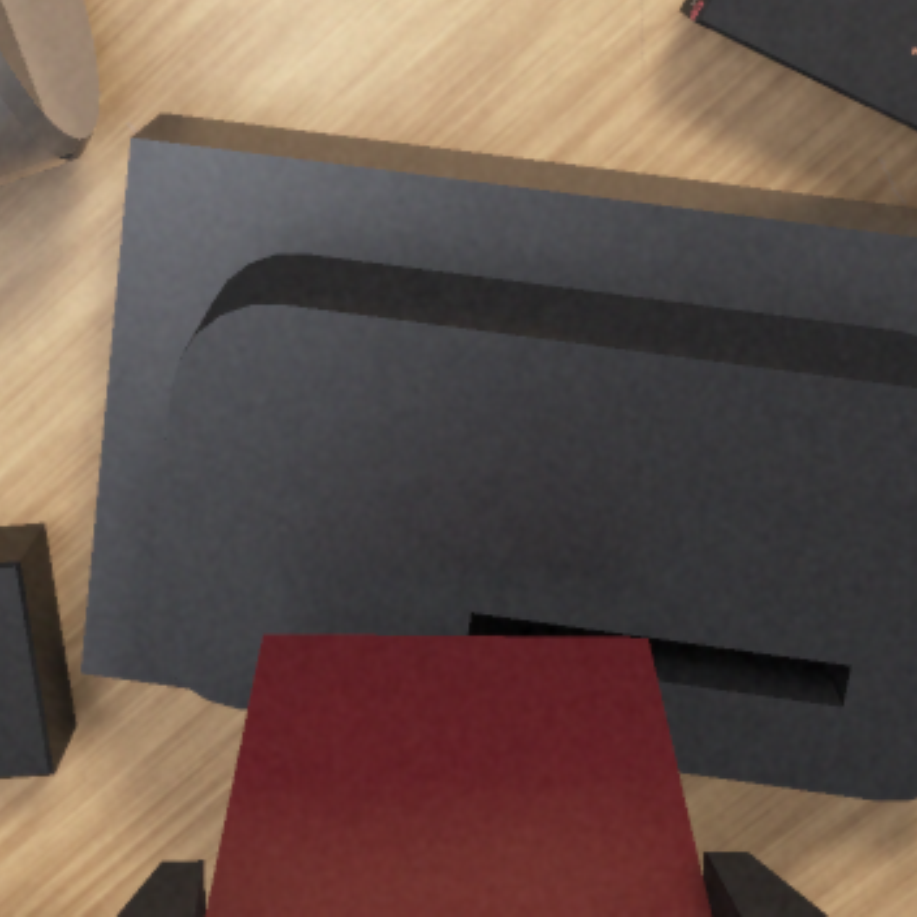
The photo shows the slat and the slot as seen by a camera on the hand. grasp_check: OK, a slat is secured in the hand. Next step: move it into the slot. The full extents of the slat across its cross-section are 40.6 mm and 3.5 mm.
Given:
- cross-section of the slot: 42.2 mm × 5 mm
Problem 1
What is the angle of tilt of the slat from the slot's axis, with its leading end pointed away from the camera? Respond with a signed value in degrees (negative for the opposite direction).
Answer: -3
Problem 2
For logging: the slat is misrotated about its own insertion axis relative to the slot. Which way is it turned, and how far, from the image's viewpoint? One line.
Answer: counterclockwise 8 degrees
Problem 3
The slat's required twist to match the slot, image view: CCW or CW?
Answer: CW
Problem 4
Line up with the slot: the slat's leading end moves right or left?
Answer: right
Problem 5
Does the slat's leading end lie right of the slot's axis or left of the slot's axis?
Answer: left
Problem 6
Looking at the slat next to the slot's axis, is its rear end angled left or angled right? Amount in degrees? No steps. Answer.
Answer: 0 deg
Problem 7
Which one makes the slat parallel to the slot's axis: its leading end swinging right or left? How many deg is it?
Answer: 0 deg
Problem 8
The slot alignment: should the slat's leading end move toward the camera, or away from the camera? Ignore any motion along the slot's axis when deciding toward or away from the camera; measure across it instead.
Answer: away
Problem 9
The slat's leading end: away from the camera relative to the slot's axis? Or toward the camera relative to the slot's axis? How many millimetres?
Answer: toward, 7.9 mm
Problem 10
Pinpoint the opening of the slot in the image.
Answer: (656, 659)
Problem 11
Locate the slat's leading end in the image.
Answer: (454, 649)
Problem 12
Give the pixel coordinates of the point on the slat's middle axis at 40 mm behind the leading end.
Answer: (456, 861)
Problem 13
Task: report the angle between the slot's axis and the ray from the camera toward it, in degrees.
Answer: 24 deg
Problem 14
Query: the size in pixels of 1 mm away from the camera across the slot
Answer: 8.4
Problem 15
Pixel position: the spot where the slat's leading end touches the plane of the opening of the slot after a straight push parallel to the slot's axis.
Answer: (454, 611)
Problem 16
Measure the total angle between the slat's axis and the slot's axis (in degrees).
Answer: 3 deg
